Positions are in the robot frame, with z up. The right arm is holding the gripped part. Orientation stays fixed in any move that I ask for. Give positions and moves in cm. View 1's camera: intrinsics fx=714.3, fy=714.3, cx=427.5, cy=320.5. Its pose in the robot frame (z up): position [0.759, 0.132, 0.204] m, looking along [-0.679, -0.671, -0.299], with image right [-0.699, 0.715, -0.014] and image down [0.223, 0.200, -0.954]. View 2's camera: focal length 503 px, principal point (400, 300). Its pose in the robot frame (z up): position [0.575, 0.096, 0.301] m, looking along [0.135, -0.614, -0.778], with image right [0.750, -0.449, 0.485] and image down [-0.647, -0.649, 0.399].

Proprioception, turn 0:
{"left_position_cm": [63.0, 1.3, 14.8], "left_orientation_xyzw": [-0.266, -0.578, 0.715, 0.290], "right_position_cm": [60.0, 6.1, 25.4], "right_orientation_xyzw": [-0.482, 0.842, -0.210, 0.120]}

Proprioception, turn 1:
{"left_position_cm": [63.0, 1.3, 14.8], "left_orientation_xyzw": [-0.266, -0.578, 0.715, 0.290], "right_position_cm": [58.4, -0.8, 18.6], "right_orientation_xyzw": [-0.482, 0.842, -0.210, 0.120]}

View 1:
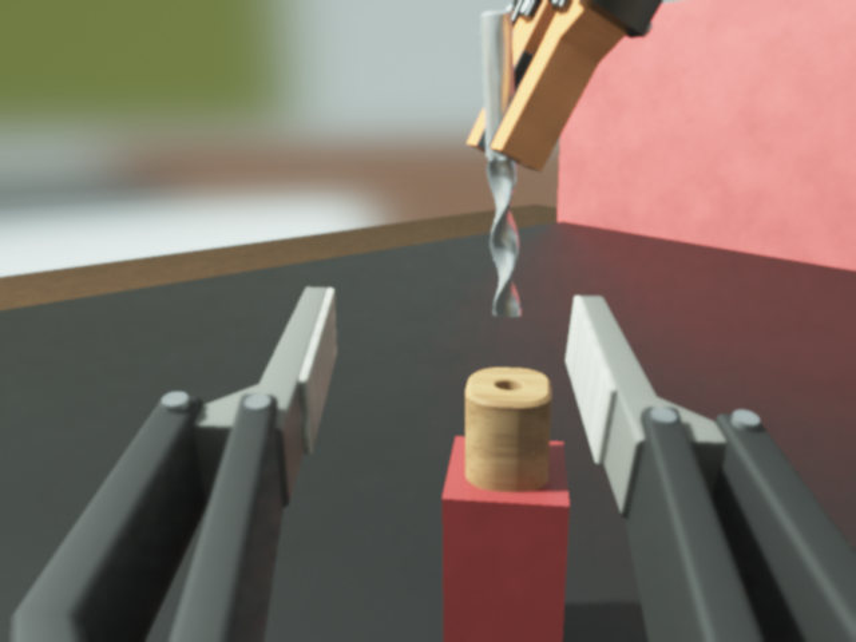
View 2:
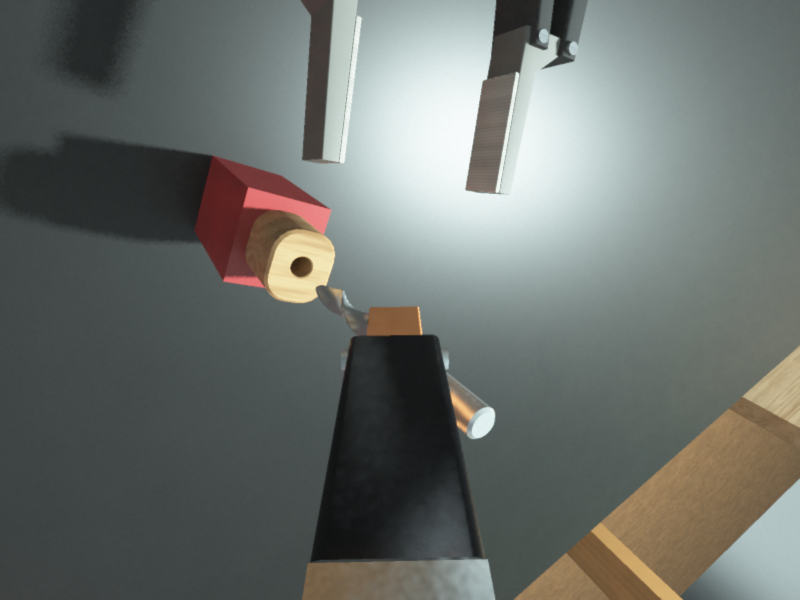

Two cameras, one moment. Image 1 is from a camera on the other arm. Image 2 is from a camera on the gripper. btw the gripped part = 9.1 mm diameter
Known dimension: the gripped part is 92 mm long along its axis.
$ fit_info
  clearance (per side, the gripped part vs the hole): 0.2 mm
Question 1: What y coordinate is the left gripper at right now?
1.3 cm
